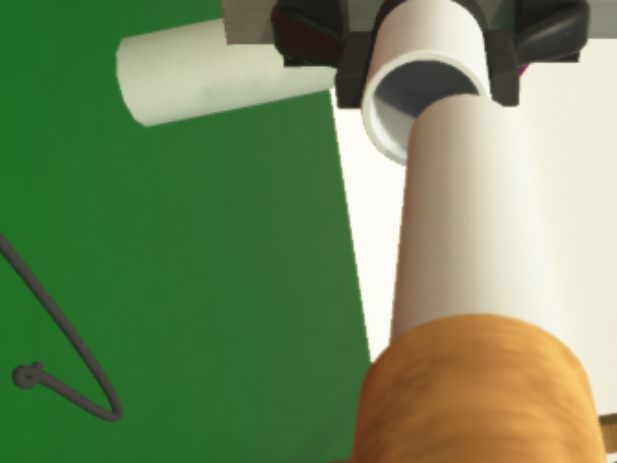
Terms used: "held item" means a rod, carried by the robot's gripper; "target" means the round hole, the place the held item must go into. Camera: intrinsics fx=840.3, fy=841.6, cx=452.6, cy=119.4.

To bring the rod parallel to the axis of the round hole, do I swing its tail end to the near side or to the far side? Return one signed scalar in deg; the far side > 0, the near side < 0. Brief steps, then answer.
If it were straight, the rod would be seen about 26° from end-on
It's seen about 26° from end-on
Its tail end leans 26 - 26 = 0°
=> 0
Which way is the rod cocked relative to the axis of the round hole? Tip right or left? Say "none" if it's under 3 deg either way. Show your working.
Tip at [465, 146]
50 mm back along its center line: [471, 307]
If it were straight, that would be at [472, 305]
The difference has a component of 1.0 px left
At about 7.21 px/mm, that's 1.0 / 7.21 = 0.1 mm
Its tail end leans asin(0.1 / 50) = 0° that way
=> none
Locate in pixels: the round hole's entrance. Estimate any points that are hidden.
[426, 112]
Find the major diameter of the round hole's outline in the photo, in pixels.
113 px
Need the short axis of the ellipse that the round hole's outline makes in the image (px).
103 px
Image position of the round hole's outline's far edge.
[426, 163]
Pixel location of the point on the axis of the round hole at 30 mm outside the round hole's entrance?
[423, 179]
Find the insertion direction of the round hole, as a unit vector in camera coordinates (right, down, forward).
[-0.01, -0.41, 0.91]
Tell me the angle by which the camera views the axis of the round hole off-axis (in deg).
24 deg
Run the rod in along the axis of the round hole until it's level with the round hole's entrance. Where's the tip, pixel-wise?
[463, 110]
